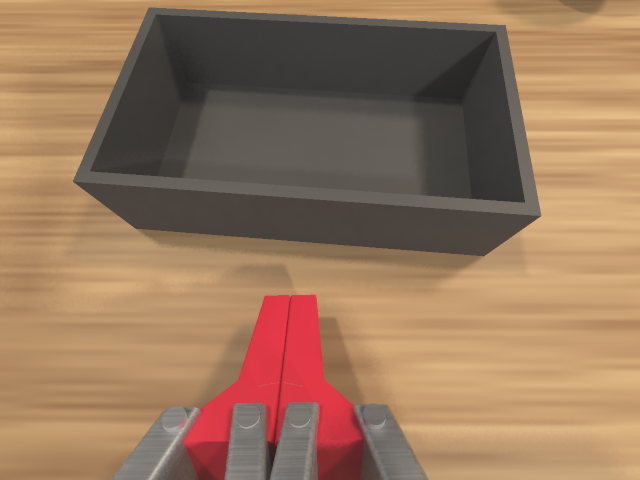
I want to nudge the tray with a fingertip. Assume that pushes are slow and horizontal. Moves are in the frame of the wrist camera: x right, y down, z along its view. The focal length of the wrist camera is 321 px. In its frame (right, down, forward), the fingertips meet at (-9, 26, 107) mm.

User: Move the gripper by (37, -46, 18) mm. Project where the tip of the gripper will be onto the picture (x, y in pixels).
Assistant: (391, 188)

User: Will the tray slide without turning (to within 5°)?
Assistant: No.
